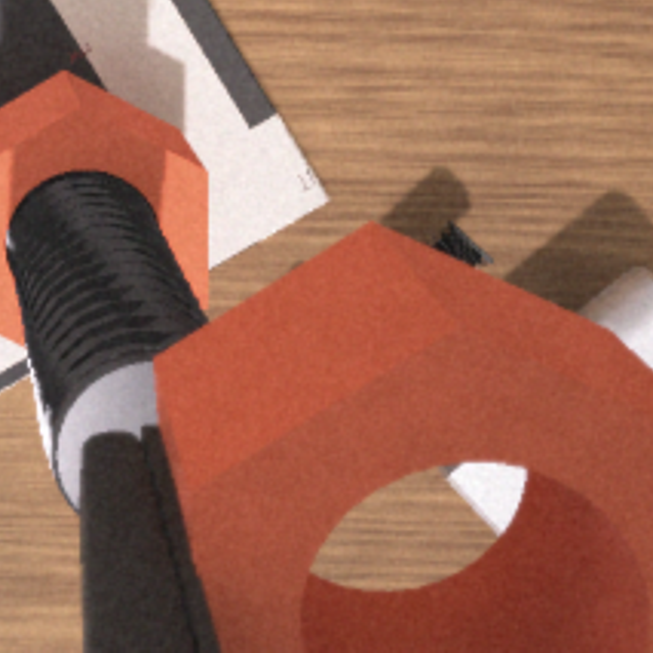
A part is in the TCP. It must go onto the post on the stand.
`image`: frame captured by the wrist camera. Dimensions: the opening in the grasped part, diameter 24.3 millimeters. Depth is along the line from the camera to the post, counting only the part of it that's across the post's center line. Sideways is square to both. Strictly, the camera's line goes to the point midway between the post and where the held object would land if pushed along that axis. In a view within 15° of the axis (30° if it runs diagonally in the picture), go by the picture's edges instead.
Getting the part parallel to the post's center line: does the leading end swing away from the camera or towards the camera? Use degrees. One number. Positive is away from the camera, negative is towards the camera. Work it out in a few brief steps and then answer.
If it were straight, the part would be seen about 37° from end-on
It's seen about 34° from end-on
Its back end leans 37 - 34 = 3° towards the camera, so its leading end points away from the camera
Answer: -3
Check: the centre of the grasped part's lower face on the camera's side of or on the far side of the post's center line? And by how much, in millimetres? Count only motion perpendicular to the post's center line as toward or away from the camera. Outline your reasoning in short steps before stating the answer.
Leading end at (383, 462), post at (155, 452)
Gap along the axis ≈ 27.4 mm
Pushed straight on, it lands at (288, 316)
Its miss has a component of 70.9 px towards the camera
Scale that way ≈ 8.46 px/mm
Offset = 70.9 / 8.46 = 8.4 mm
Answer: Camera's side, 8.4 mm
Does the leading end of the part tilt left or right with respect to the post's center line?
Right
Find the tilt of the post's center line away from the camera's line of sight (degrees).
33 degrees
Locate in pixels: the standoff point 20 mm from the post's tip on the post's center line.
(196, 573)
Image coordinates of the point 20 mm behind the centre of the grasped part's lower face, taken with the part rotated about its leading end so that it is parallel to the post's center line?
(488, 625)
